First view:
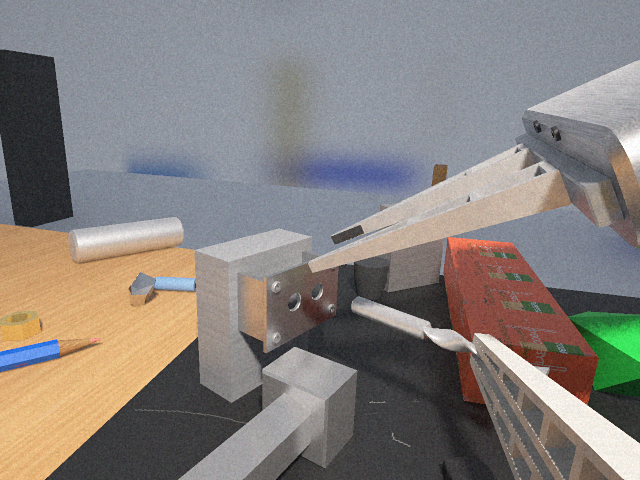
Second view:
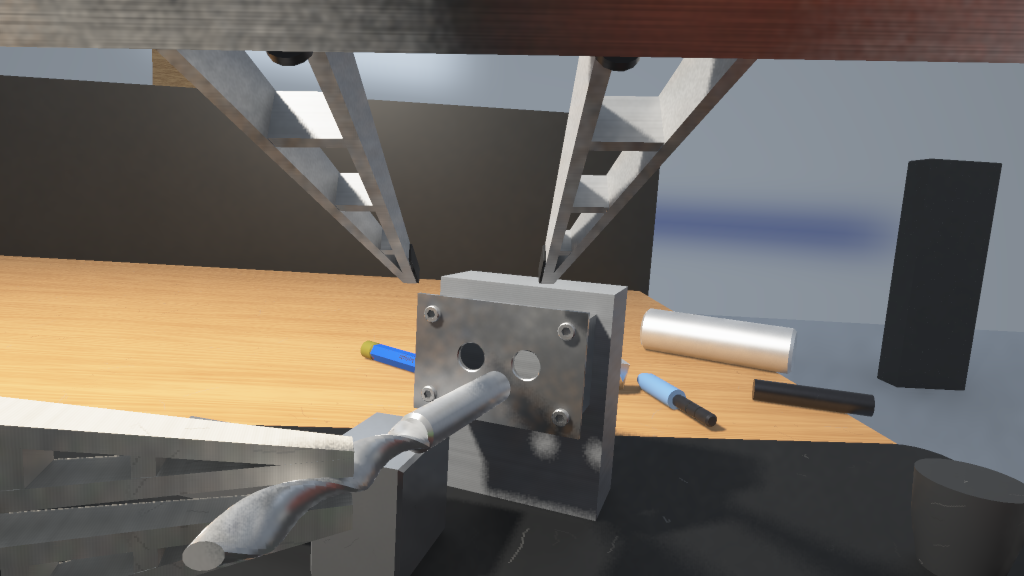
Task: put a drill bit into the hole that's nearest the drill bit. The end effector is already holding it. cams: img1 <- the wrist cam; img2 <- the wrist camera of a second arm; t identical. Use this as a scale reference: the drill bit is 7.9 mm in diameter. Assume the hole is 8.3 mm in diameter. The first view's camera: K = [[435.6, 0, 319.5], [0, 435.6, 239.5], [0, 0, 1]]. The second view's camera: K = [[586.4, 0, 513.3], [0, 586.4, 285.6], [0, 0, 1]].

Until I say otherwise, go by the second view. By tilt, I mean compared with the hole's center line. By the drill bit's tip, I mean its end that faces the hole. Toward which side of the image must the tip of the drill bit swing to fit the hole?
Left
